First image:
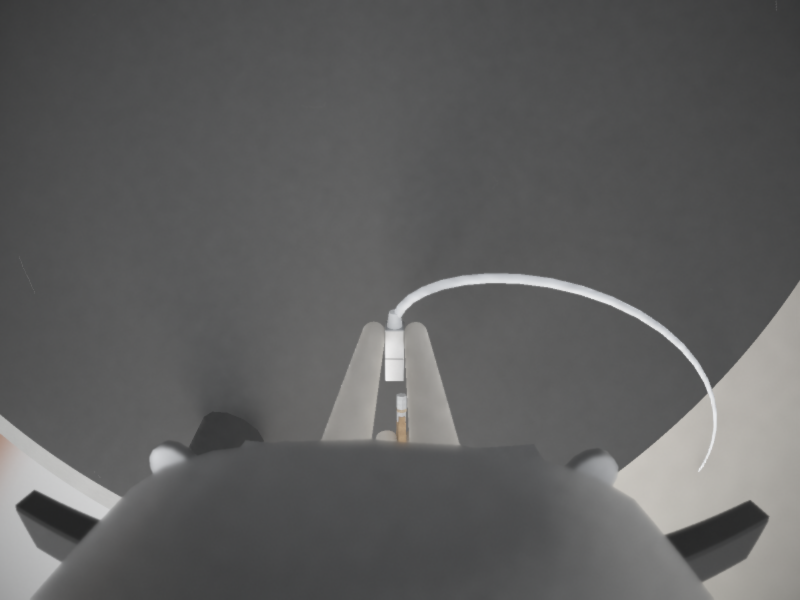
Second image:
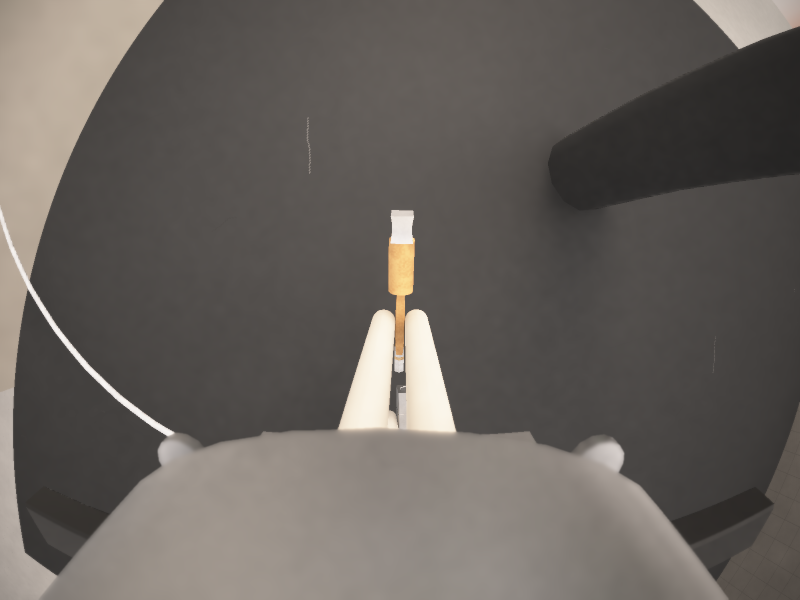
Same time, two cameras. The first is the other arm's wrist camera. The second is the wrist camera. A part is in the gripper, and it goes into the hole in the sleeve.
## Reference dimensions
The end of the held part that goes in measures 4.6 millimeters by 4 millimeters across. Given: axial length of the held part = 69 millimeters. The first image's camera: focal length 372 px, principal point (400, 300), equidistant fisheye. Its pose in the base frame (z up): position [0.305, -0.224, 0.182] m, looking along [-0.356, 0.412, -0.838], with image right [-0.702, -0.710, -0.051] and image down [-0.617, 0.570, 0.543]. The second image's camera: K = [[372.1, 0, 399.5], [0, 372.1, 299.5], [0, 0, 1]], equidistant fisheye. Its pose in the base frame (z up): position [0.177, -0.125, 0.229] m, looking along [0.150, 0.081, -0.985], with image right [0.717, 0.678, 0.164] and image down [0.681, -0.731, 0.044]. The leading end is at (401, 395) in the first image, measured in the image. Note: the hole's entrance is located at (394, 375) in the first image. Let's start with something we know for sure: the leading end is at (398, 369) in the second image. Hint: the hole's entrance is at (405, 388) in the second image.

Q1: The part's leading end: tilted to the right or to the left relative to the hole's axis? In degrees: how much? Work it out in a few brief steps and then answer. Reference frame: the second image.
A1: Leading end at (398, 369)
50 mm back along its center line: (401, 261)
If it were straight, that would be at (398, 255)
The difference has a component of 3.3 px to the right
At about 2.52 px/mm, that's 3.3 / 2.52 = 1.3 mm
Its back end leans asin(1.3 / 50) = 1° that way, so its leading end points to the left
Answer: left, 1°

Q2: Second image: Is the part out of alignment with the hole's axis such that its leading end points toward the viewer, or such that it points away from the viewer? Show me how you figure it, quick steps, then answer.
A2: If it were straight, the part would be seen about 68° from end-on
It's seen about 54° from end-on
Its back end leans 68 - 54 = 14° toward the viewer, so its leading end points away from the viewer
Answer: away

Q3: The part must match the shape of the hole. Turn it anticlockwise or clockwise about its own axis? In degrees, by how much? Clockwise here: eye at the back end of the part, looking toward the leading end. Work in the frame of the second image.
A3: Hard to tell from this view: somewhere between 0° and 37° anticlockwise. A closer look or another angle would help.

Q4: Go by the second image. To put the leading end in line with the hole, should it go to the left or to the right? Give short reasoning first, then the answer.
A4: Leading end at (398, 369), hole at (405, 388)
Gap along the axis ≈ 10.1 mm
Pushed straight in, it lands at (399, 390)
Its miss has a component of 6.6 px to the left
Scale that way ≈ 2.21 px/mm
Offset = 6.6 / 2.21 = 3.0 mm
Answer: right

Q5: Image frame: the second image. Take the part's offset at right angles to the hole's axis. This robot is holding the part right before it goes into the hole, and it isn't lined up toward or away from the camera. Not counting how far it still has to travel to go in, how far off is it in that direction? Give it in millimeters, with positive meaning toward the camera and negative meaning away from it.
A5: +1.5 mm

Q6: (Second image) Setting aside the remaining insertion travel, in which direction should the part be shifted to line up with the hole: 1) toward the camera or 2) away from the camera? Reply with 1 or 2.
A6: 2
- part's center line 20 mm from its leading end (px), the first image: (401, 433)
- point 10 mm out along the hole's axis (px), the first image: (394, 393)
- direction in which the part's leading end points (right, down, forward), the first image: [0.01, -0.98, -0.19]
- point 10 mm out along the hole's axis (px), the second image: (405, 368)
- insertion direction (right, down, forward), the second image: [0.01, 0.98, 0.20]
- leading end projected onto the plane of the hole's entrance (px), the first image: (401, 376)

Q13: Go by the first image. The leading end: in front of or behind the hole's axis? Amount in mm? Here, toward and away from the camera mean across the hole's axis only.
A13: in front, 1.1 mm

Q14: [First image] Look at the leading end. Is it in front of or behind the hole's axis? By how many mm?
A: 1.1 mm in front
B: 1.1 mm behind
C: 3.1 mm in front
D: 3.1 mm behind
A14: A
